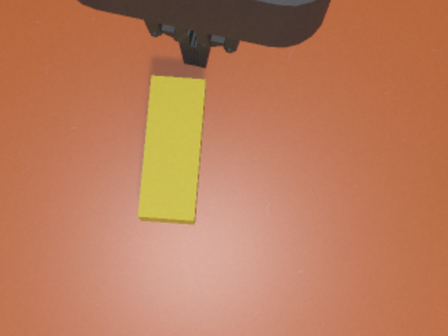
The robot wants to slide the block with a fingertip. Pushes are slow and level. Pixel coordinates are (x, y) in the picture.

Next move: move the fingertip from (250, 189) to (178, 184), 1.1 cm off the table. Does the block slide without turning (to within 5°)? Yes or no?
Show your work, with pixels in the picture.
In the picture, it goes mostly left.
The center of mass is at (173, 150).
The push's line passes below the center of mass.
Pushing left, below the center of mass, turns it clockwise.
Answer: No
